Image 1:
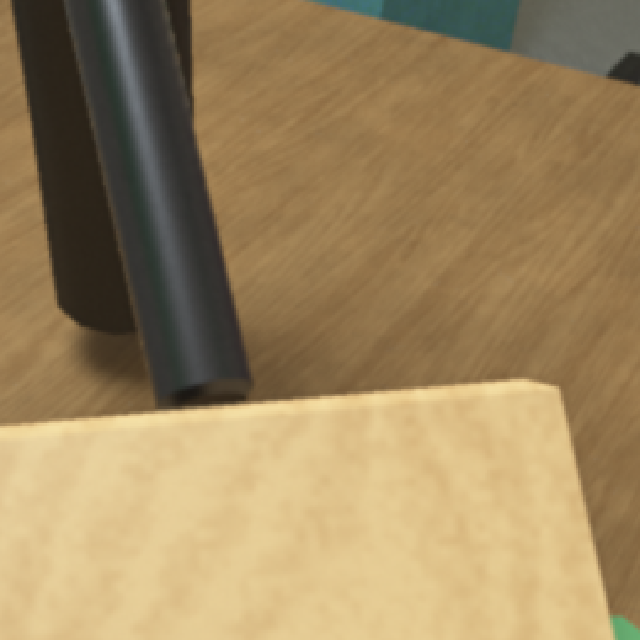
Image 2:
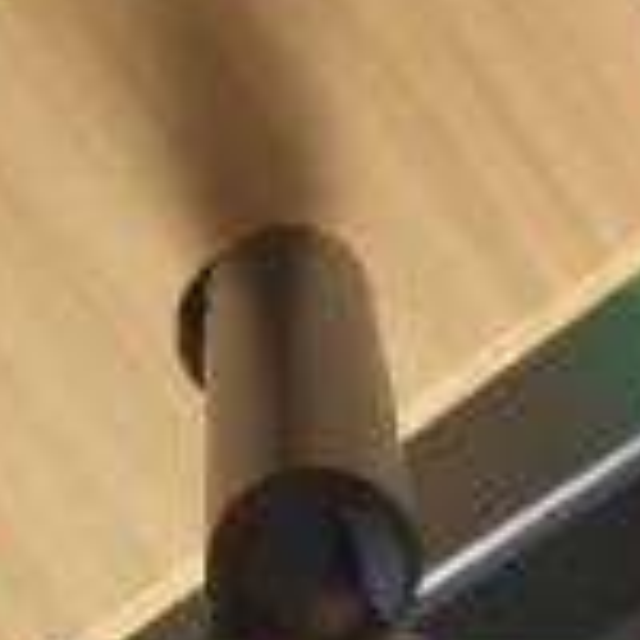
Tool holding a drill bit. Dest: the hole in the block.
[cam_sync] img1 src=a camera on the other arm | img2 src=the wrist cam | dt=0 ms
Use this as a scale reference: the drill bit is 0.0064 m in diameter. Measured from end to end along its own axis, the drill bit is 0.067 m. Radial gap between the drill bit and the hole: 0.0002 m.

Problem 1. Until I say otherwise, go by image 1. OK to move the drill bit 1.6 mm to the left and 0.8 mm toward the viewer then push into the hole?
No. Tilt the drill bit's rear end 5 degrees to the right and 7 degrees away from the viewer, pivoting on its leading end. Then make that move, and guide it straight in.
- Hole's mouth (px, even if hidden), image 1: [186, 448]
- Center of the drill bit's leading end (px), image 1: [207, 407]
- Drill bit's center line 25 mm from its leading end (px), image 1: [123, 42]
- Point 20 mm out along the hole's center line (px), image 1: [146, 165]
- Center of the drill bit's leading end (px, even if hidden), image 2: [290, 301]
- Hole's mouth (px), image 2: [260, 330]
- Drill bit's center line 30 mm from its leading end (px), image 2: [314, 577]
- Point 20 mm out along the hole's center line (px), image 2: [274, 408]
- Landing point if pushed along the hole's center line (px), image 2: [287, 292]
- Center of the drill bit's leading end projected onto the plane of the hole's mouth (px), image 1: [213, 449]

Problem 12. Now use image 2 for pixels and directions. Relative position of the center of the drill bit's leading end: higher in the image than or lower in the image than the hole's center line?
Higher
